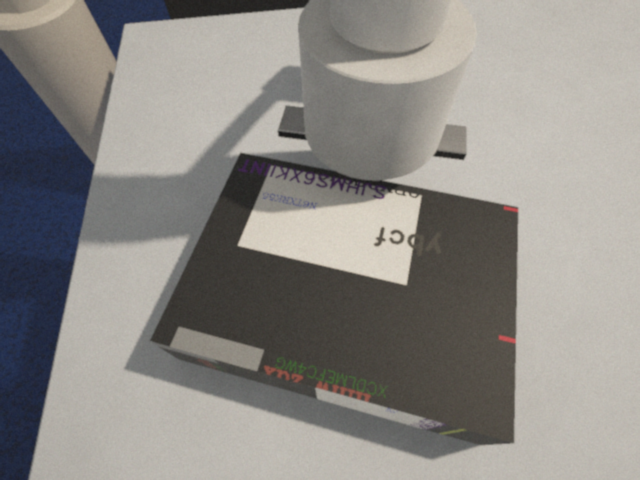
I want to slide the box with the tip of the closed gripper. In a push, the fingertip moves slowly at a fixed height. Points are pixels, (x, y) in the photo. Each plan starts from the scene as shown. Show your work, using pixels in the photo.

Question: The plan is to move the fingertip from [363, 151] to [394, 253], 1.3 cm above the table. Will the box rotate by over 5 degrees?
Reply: Center of mass: [347, 283]
Looking along the push, its line passes 3.2 cm left of the center of mass.
Pushing on the left turns it clockwise.
Answer: Yes

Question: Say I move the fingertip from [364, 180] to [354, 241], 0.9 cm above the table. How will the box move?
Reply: Center of mass: [347, 283]
The line of the push goes through the center of mass.
That leaves almost no lever to turn it.
Answer: It slides along with almost no turn.
